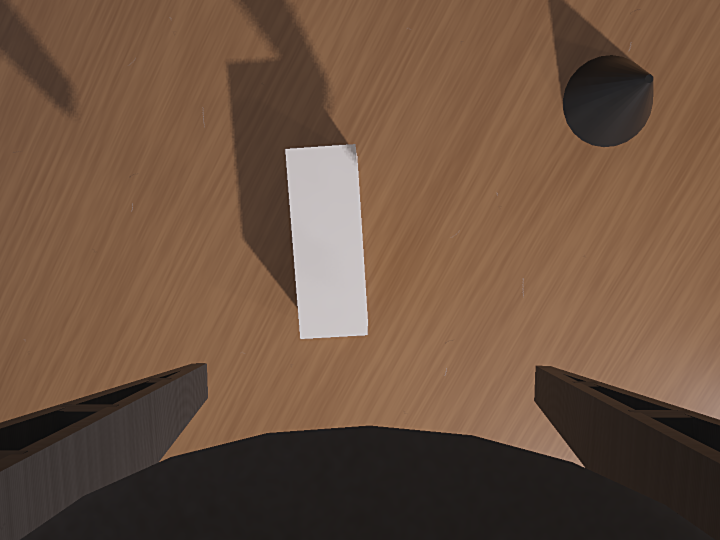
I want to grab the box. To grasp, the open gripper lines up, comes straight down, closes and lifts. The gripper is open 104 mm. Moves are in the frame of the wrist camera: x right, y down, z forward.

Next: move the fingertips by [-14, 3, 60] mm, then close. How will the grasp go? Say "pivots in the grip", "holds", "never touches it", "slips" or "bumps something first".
never touches it
